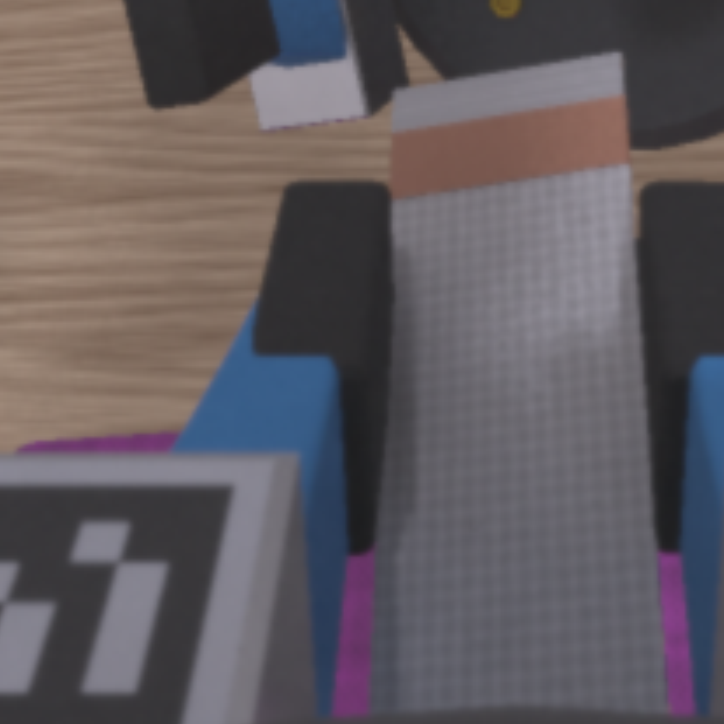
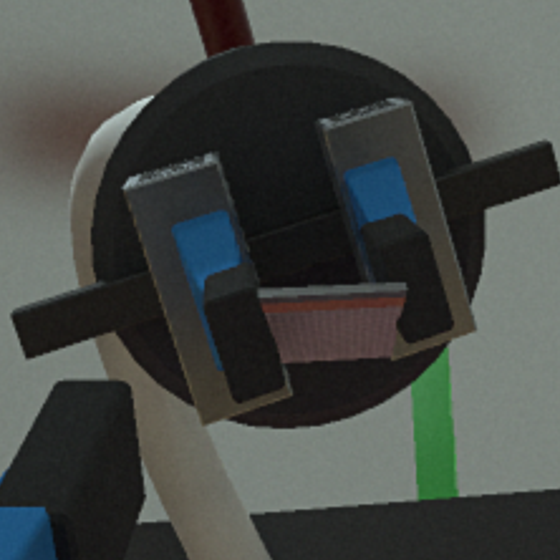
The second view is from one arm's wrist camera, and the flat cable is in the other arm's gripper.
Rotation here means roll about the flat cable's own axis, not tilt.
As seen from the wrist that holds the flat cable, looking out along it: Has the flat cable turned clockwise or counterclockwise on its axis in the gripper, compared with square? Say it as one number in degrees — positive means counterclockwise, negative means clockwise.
+16
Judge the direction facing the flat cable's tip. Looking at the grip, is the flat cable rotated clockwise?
Yes
